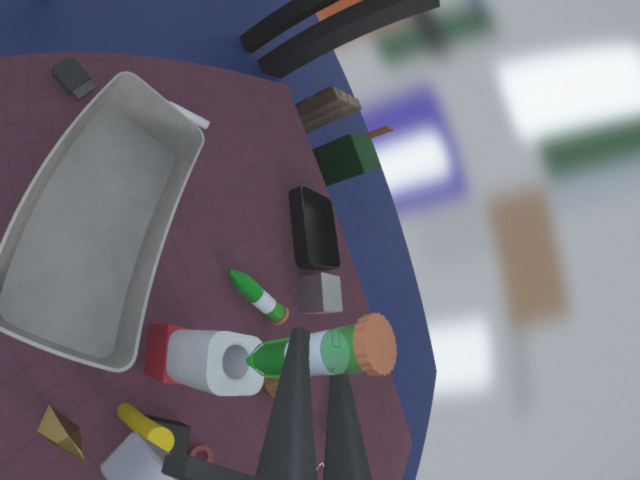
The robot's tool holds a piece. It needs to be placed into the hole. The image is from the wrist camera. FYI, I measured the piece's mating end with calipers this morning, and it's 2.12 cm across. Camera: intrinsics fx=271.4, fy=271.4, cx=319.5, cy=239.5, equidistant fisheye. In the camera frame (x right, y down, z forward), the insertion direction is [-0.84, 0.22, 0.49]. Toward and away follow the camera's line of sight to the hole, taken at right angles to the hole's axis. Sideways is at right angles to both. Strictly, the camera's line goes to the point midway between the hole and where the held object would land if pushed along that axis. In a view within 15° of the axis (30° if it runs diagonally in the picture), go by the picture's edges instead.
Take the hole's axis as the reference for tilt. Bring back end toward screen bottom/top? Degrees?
Toward screen bottom, 5°
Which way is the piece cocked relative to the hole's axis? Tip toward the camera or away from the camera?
Away
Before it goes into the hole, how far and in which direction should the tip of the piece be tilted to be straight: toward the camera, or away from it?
9° toward the camera
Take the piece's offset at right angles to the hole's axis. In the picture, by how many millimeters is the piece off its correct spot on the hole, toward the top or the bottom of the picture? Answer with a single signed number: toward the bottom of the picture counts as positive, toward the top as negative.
-1.6 mm
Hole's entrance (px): (238, 362)
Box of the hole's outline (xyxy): [224, 344, 251, 379]
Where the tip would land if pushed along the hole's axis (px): (239, 359)
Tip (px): (249, 361)
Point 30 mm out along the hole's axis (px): (272, 365)
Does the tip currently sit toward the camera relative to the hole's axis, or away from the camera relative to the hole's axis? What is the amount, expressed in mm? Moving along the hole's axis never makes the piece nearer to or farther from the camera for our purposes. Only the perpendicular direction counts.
Away, 0.3 mm
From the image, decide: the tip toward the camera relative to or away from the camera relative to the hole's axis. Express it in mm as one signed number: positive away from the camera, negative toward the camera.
0.3
